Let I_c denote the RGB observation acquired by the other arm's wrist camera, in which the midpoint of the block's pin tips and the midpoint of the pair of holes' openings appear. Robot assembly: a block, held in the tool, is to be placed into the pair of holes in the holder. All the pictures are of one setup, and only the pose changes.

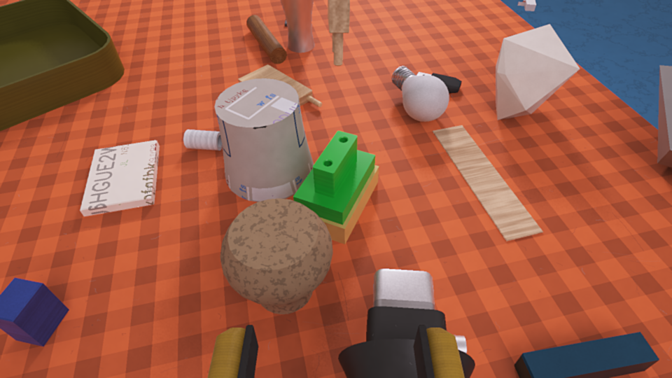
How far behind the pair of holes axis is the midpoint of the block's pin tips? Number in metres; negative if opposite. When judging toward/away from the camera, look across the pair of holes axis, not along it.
0.0069
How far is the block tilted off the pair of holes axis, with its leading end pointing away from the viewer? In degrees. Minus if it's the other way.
-14
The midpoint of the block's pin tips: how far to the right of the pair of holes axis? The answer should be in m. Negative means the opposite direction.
0.0019
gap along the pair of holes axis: 0.0543 m

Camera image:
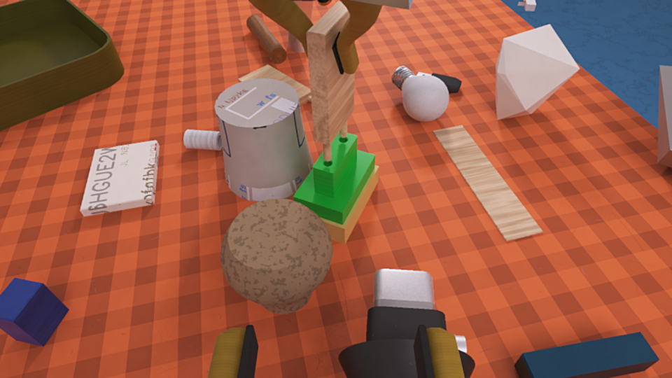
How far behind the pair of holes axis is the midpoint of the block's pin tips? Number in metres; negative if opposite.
0.0000
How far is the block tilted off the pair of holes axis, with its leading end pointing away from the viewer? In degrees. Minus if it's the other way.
0
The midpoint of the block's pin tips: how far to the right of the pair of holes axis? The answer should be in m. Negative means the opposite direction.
0.0000
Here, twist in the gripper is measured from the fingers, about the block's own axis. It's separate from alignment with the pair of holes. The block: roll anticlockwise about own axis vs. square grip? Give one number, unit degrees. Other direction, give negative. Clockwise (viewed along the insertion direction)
0
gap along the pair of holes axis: 0.0027 m

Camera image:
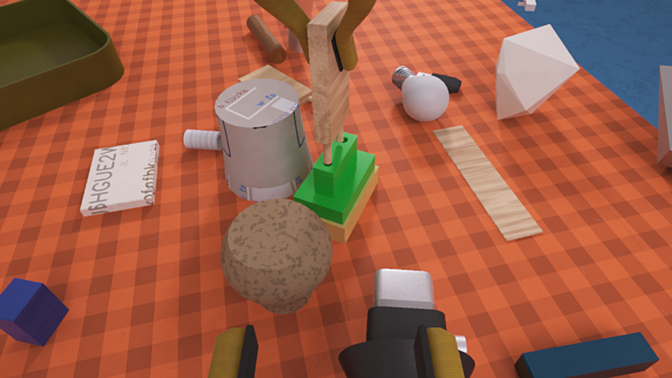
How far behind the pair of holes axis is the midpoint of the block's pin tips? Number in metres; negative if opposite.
-0.0039
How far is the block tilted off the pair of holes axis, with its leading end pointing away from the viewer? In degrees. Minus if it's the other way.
-7
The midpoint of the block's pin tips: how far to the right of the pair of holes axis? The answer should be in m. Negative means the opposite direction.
-0.0010
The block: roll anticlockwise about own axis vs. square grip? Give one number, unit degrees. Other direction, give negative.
7
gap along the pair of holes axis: 0.0030 m

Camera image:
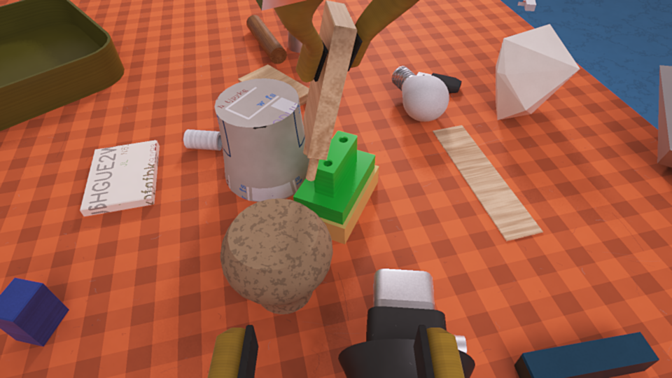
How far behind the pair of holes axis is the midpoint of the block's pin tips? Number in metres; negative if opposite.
-0.0259
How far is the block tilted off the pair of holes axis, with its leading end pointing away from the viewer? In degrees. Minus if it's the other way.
-8
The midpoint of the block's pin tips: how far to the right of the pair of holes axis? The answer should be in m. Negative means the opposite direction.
-0.0152
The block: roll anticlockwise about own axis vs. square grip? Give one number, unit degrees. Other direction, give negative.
-26
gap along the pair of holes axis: 0.0138 m
